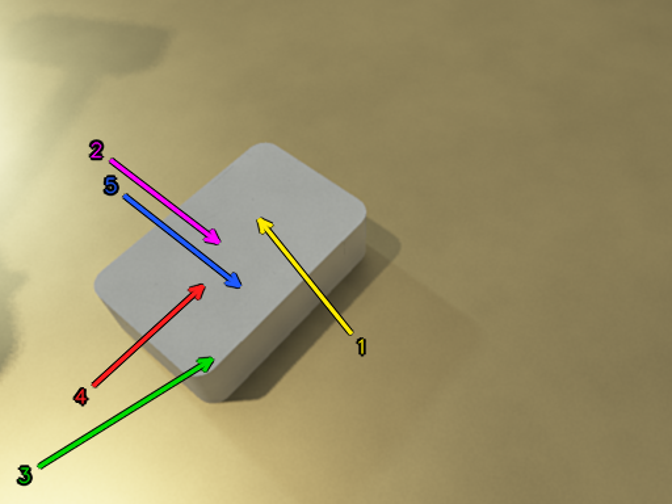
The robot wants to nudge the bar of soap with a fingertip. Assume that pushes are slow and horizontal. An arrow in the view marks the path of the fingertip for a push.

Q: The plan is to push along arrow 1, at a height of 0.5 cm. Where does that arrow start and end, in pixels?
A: From (350, 332) to (260, 220)

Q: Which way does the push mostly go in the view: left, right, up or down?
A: up

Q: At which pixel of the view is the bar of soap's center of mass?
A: (240, 264)

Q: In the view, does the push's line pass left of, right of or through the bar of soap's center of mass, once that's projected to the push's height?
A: Right of it

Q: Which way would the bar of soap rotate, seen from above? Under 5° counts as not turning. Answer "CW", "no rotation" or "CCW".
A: CCW
